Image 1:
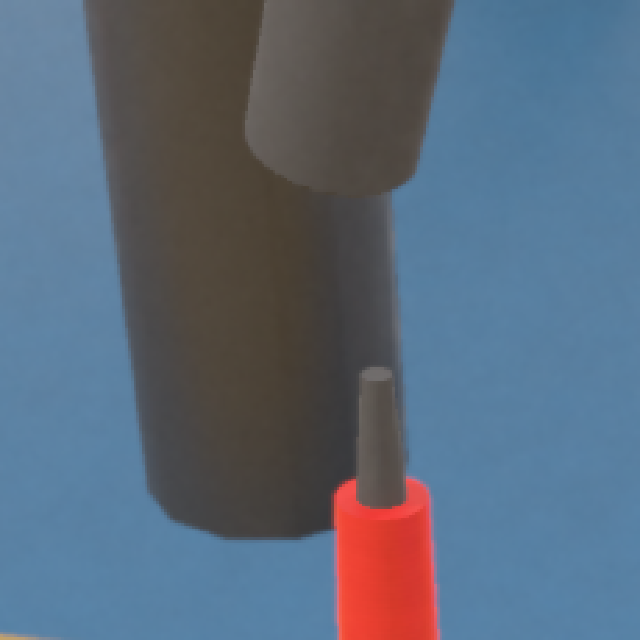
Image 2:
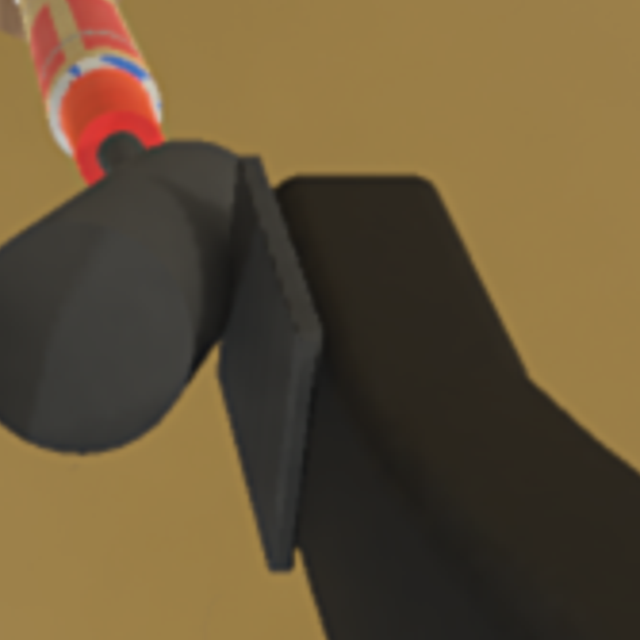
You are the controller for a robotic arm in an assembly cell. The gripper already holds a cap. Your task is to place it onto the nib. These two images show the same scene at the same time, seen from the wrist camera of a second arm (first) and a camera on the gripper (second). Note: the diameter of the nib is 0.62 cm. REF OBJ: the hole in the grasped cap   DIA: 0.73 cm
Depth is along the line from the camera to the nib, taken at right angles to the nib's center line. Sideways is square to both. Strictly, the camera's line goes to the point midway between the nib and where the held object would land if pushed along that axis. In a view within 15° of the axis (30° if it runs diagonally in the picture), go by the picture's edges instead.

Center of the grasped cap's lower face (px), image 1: (331, 148)
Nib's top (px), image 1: (376, 374)
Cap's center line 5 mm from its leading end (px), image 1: (346, 69)
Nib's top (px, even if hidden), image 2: (133, 186)
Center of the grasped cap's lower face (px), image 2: (187, 228)
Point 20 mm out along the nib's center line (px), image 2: (169, 283)
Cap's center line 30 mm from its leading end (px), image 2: (76, 337)
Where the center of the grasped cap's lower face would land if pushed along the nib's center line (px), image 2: (160, 166)
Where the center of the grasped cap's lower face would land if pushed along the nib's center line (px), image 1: (344, 380)
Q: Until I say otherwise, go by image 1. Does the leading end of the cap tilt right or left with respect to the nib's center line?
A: Left
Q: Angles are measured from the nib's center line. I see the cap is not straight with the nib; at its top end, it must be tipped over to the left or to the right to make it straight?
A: It must be tipped to the left.
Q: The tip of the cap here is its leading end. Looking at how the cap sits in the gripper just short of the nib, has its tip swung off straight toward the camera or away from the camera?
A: Its tip has swung 11° away from the camera.
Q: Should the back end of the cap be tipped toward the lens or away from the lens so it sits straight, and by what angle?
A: Away from the lens, 11°
